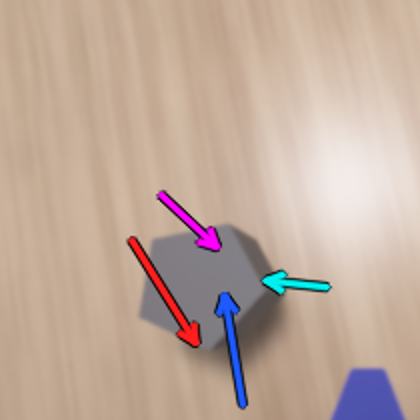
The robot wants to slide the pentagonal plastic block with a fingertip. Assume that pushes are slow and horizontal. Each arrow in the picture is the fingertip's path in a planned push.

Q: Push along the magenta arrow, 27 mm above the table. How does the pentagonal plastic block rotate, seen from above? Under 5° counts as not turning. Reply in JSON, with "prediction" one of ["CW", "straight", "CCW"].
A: {"prediction": "CW"}
